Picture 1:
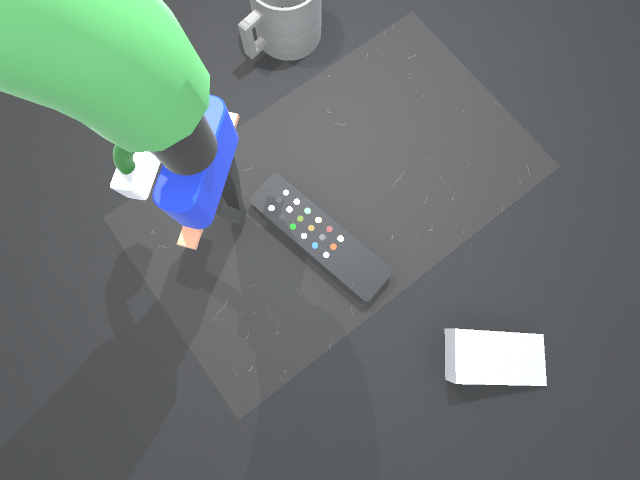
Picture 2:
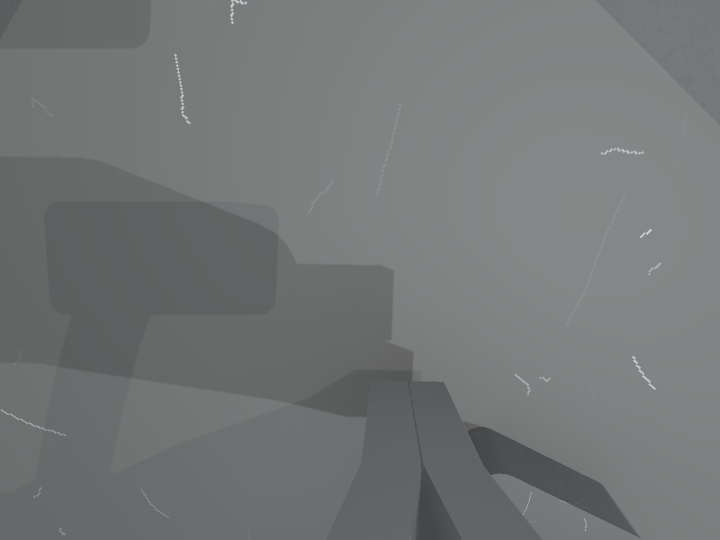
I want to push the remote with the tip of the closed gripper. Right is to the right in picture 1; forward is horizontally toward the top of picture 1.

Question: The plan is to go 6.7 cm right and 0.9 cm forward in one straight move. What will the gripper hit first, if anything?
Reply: The remote
